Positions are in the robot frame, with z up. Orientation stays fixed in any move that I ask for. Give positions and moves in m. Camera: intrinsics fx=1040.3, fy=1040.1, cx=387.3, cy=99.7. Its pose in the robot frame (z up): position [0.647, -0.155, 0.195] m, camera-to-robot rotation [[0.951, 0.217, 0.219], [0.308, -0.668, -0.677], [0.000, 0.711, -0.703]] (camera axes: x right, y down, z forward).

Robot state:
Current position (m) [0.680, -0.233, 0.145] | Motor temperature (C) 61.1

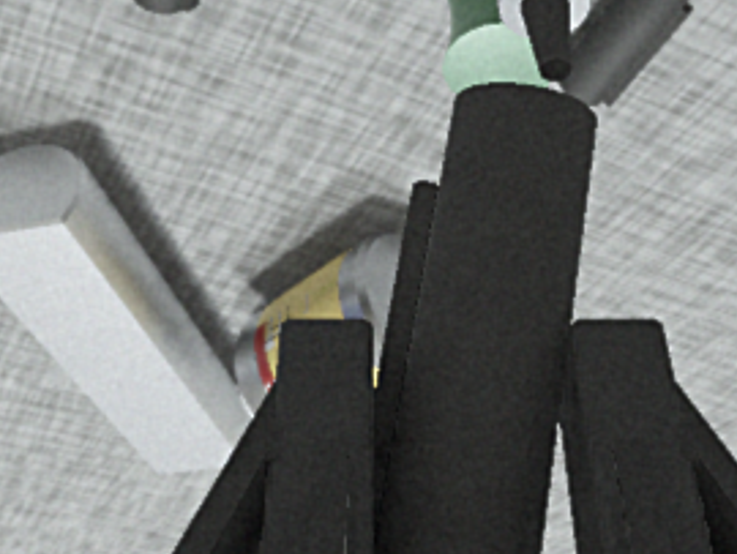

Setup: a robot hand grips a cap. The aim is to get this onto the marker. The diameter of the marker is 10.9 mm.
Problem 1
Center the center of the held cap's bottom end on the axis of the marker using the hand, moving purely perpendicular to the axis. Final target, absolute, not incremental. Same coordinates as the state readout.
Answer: [0.683, -0.231, 0.145]

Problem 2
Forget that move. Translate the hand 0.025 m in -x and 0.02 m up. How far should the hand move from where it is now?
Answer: [-0.025, 0.000, 0.020]
